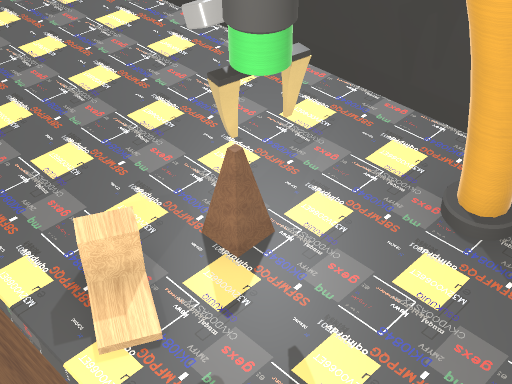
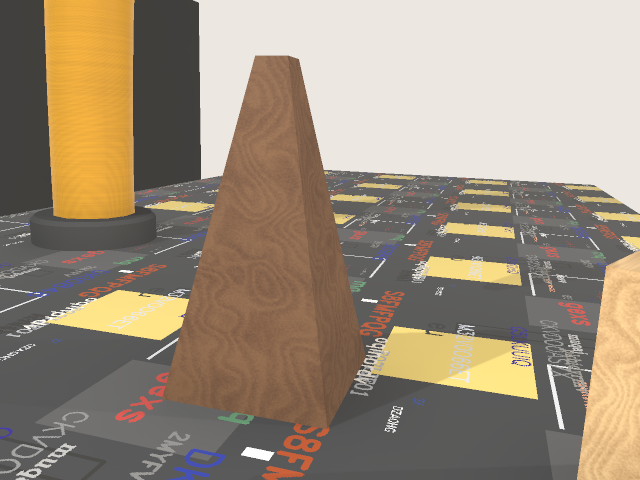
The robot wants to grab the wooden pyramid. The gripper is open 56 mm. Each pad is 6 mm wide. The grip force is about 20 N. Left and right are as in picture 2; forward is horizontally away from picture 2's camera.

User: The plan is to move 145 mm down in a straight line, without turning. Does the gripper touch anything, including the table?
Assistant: Yes
